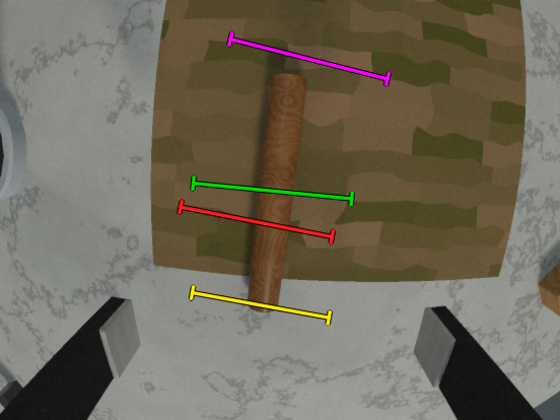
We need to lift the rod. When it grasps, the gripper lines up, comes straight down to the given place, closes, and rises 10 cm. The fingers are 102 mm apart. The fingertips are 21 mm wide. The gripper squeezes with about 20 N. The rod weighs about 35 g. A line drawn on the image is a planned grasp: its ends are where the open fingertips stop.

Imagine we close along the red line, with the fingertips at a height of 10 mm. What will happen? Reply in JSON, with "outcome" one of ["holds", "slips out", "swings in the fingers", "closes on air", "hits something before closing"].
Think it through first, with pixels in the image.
Open fingertips: [180, 206] and [332, 236]
Way in: clear.
The fingers overlap it by 12 mm from their tips.
Width at the pads: 21 mm
Once gripped, the pads press on it head-on.
Weight: about 35 g
Center of mass: [275, 199], 18 mm horizontally from the middle of where it's gripped
The pads can hold that.
Answer: {"outcome": "holds"}
